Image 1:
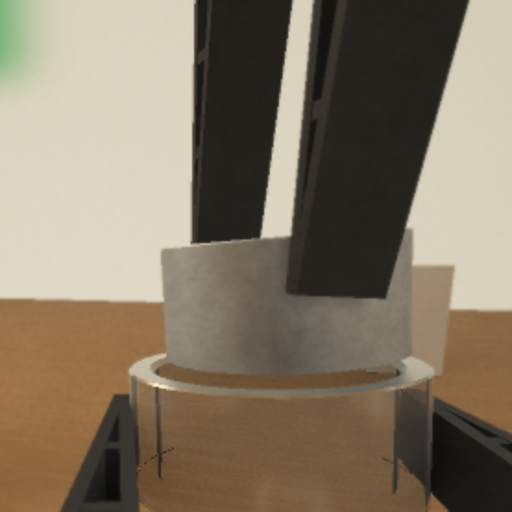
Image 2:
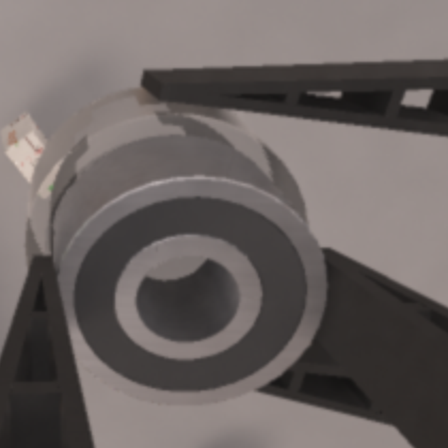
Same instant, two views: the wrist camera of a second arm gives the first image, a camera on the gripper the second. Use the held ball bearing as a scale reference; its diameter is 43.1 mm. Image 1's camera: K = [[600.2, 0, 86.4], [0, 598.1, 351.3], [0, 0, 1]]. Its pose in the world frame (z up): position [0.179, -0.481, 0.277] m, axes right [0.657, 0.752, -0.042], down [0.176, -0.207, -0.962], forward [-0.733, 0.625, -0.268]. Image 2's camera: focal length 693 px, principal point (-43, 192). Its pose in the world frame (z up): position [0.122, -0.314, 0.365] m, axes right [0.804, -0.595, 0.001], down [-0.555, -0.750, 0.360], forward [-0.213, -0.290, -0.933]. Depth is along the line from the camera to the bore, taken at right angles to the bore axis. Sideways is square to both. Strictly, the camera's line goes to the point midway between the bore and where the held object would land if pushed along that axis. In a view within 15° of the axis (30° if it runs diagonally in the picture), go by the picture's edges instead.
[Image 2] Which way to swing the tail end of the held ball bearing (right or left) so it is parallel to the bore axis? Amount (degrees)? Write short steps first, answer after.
Leading end at (167, 242)
20 mm back along its center line: (186, 296)
If it were straight, that would be at (186, 294)
The difference has a component of 1.3 px left
At about 6.31 px/mm, that's 1.3 / 6.31 = 0.2 mm
Its tail end leans asin(0.2 / 20) = 1° that way, so its leading end points right
Answer: right, 1°
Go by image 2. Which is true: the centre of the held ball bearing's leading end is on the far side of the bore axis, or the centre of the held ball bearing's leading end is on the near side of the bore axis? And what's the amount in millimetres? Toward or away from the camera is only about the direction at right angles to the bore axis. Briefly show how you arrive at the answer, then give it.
Image 2: leading end at (167, 242), bore at (162, 247)
Image 1: leading end at (282, 352), bore at (270, 363)
Let g be the gap along the axis, d the offset away from image 2's camera, and s the offset to the right in image 2
s ≈ 1.1 mm
In image 2 it looks -0.7 mm out along the axis: 0.45 g + 0.89 d - 0.01 s = -0.7
In image 1 it looks 2.2 mm out along the axis: 0.98 g - 0.12 d - 0.12 s = 2.2
Solving: g = 2.2 mm, d = -1.9 mm
Answer: near side, 1.9 mm
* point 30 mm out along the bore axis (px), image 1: (269, 201)
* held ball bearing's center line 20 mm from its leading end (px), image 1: (278, 244)
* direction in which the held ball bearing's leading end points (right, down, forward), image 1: [0.08, 0.99, 0.15]
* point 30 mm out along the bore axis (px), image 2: (192, 331)
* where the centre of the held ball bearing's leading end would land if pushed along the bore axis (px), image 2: (165, 237)
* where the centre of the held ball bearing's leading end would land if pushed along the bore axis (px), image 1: (282, 363)
